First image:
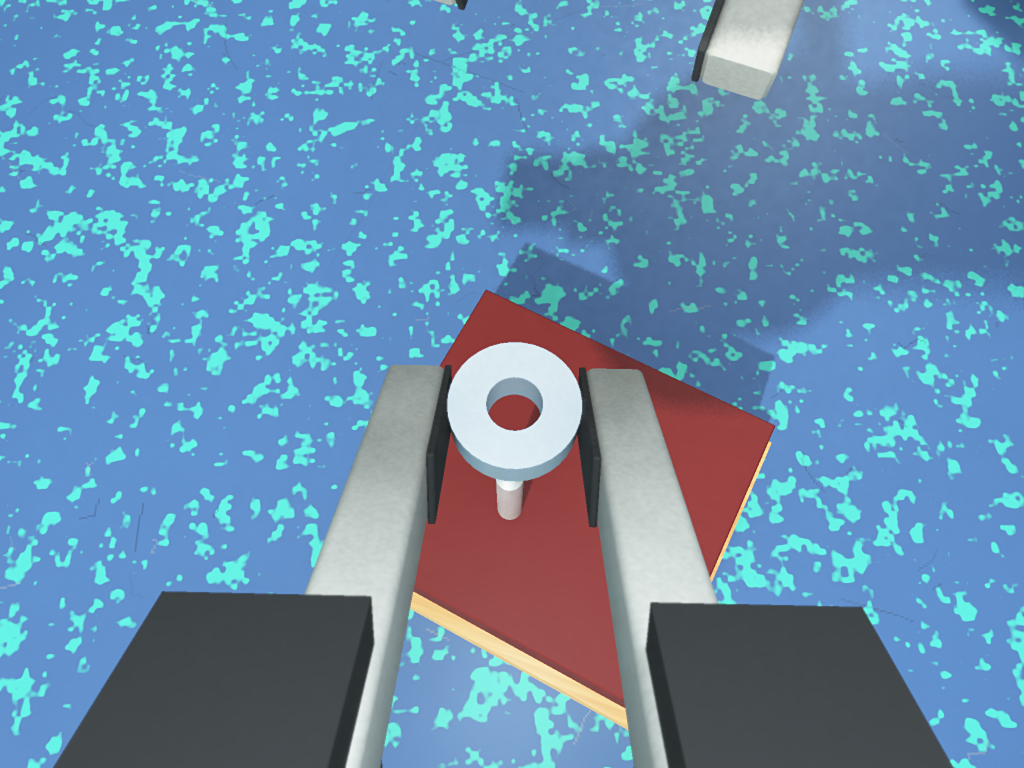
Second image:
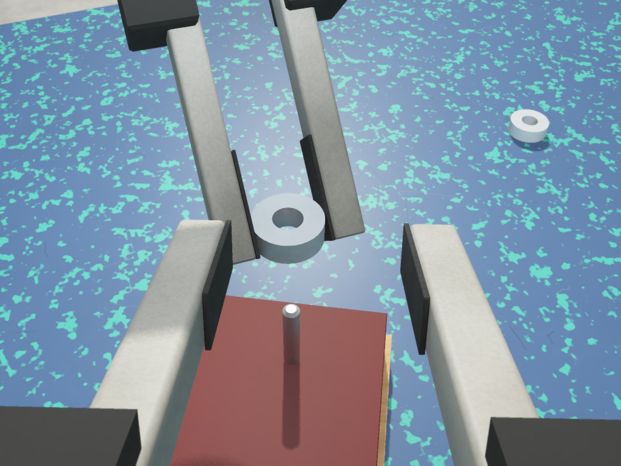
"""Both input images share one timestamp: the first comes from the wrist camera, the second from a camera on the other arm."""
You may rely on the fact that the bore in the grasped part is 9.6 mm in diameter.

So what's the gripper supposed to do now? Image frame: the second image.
It's lined up and straight, so guide it straight on.
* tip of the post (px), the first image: x=509, y=475
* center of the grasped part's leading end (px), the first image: x=514, y=419
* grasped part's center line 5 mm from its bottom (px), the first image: x=514, y=410
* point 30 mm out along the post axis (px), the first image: x=510, y=431
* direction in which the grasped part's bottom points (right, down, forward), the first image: [0.00, 0.37, 0.93]
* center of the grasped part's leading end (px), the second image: x=288, y=237
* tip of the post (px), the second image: x=291, y=308
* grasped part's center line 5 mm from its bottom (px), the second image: x=287, y=225
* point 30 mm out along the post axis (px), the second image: x=290, y=250
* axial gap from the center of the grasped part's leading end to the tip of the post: 36.4 mm
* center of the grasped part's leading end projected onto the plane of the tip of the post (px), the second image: x=289, y=309
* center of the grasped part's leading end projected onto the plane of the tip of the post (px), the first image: x=513, y=475
